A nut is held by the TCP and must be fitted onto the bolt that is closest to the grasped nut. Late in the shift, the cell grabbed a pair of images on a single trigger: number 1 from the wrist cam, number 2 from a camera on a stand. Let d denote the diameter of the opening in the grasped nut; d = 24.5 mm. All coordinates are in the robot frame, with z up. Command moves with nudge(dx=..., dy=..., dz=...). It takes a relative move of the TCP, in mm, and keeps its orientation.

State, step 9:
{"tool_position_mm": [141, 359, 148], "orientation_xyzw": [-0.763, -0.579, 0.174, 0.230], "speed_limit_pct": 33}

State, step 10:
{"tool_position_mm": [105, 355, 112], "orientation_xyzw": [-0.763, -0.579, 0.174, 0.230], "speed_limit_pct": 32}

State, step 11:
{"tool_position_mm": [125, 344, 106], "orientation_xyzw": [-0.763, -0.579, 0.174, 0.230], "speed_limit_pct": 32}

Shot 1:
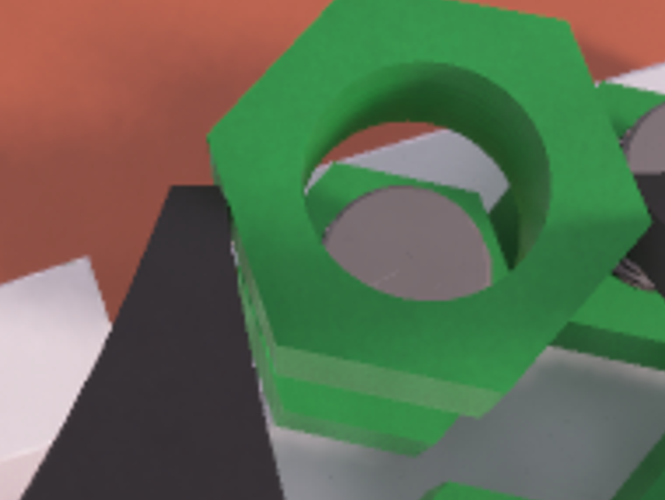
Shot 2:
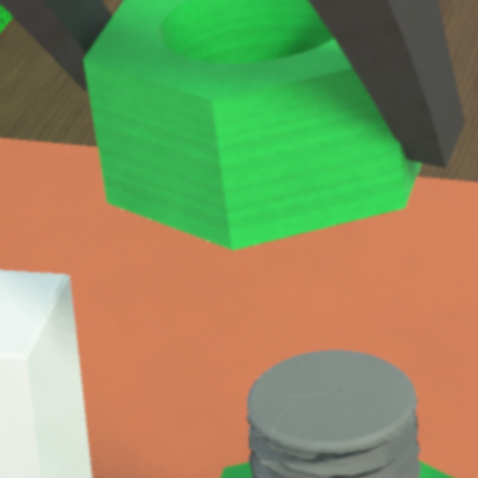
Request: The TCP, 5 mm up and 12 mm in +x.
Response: nudge(dx=12, dy=0, dz=5)
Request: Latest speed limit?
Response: 32%
